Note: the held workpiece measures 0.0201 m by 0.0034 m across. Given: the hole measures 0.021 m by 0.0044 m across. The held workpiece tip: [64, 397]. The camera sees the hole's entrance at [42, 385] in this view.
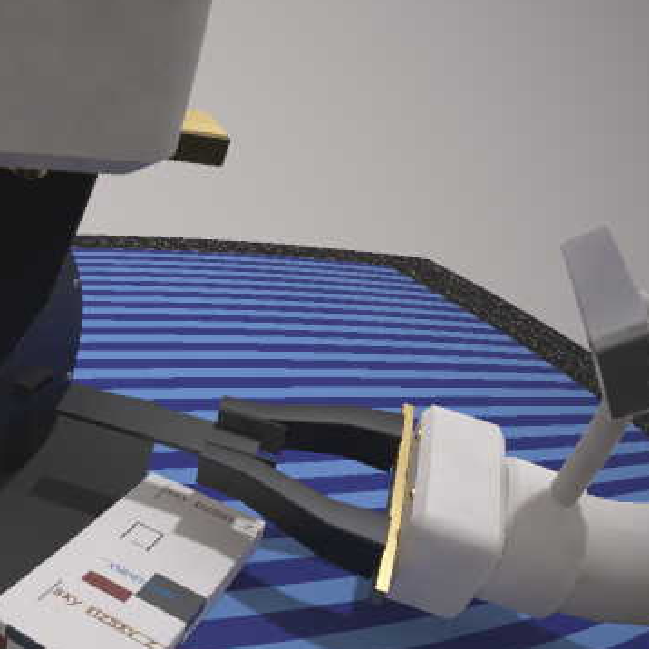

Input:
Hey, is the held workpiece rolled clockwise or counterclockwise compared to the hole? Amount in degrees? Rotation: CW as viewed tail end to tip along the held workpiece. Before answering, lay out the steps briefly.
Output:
Across its tip, its midline runs from [55, 411] to [72, 384]
Matched to the hole, that would run from [55, 405] to [72, 390]
So it's rolled about 18° counterclockwise
=> Counterclockwise, 18 degrees
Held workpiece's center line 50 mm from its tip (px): [161, 425]
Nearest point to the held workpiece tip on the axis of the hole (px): [63, 391]
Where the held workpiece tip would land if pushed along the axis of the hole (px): [43, 392]
